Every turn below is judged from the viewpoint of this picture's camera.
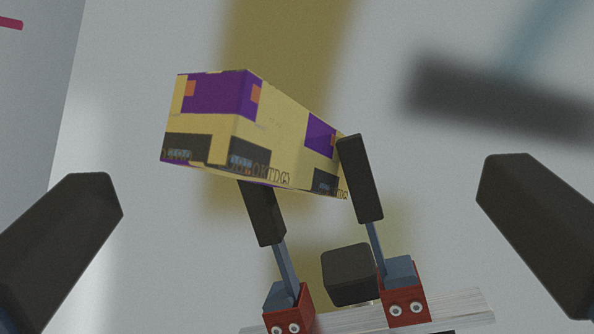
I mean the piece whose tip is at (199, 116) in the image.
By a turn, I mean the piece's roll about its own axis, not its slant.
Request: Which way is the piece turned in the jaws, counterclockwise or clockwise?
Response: clockwise
